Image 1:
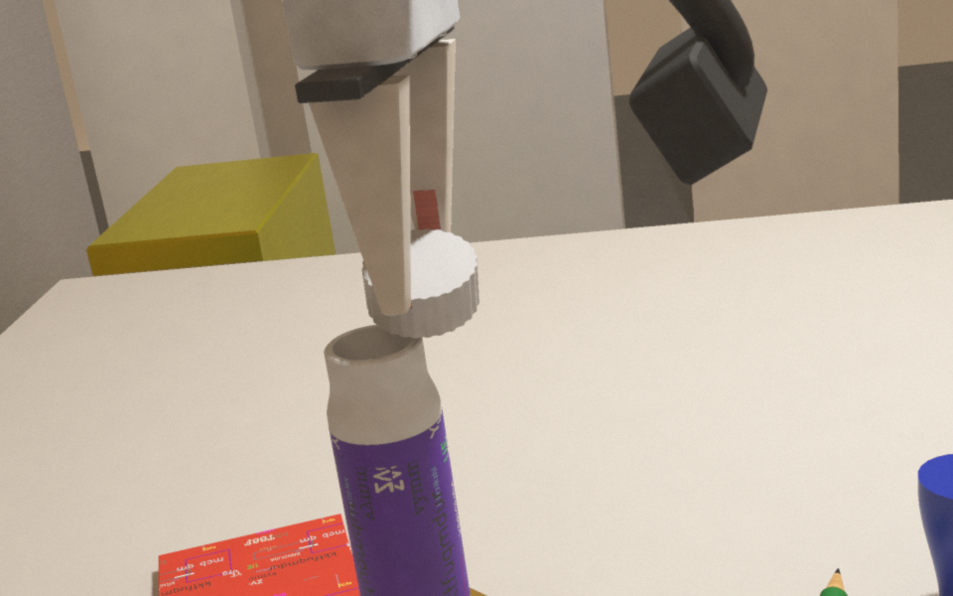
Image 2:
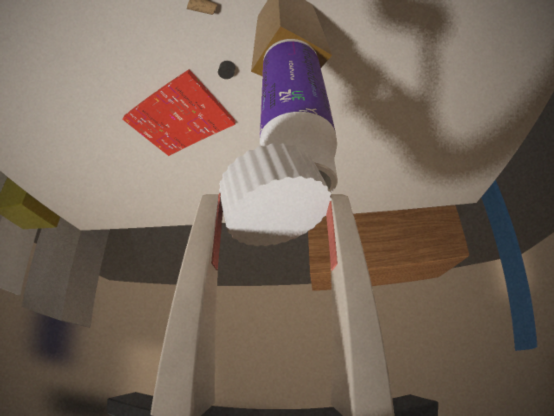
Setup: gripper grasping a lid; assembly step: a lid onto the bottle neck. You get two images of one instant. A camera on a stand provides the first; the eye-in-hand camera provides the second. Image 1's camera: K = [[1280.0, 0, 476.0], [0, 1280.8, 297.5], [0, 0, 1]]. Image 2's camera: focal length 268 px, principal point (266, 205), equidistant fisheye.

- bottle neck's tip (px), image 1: (372, 342)
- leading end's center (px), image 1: (423, 301)
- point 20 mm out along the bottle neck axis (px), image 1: (363, 288)
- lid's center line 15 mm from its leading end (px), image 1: (420, 267)
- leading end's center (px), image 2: (268, 182)
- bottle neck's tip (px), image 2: (301, 185)
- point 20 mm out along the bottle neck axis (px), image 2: (303, 225)
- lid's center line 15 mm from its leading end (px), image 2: (279, 212)
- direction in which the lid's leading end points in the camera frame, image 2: [-0.26, -0.76, 0.60]
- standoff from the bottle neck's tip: 8.8 mm
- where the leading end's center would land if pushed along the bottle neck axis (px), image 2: (268, 165)
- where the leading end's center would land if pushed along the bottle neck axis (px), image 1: (426, 324)
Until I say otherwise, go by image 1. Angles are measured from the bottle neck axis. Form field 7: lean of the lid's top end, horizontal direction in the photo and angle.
Right, 2°
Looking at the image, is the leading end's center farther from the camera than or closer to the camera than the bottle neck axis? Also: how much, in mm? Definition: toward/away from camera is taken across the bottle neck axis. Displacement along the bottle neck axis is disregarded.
farther, 8.3 mm
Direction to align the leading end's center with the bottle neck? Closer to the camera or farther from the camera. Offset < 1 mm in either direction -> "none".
closer
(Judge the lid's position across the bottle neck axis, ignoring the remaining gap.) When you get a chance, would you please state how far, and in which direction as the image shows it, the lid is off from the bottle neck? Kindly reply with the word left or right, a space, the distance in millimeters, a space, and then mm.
right 19.4 mm
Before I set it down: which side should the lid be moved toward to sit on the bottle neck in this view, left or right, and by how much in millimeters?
Left, 19.4 millimeters
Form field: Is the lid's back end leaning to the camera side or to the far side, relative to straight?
The back end leans 18° to the camera side.
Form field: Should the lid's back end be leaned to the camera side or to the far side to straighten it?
The back end should be leaned 18° to the far side.
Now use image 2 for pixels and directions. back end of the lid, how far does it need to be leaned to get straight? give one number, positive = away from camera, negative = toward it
+8°
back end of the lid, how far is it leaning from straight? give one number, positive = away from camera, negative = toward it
-8°
